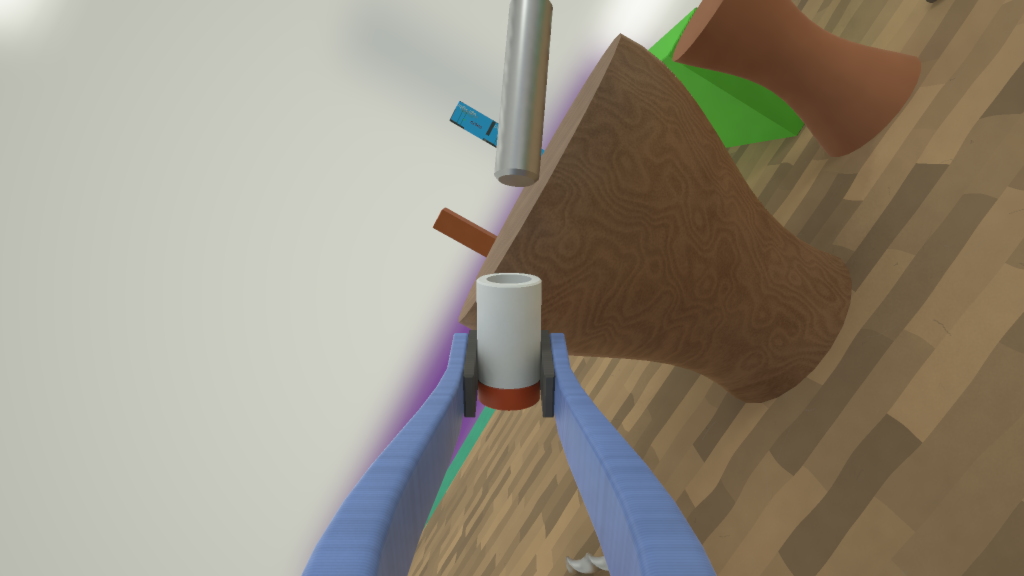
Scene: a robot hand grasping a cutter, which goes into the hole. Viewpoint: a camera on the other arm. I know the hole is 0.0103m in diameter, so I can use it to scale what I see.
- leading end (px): [516, 181]
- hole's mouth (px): [509, 278]
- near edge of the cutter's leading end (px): [517, 174]
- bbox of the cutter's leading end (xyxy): [498, 174, 534, 186]
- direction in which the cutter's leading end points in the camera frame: [-0.08, 0.99, -0.13]
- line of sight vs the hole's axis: 78°
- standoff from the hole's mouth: 22 mm
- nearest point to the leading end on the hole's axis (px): [509, 180]
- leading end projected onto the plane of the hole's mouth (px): [515, 282]

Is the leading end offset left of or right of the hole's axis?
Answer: right

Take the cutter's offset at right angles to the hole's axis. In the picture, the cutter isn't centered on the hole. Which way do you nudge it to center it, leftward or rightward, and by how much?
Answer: Leftward, 2 mm

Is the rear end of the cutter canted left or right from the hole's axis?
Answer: right

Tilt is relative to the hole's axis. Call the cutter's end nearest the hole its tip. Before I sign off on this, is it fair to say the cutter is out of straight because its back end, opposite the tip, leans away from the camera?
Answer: Yes
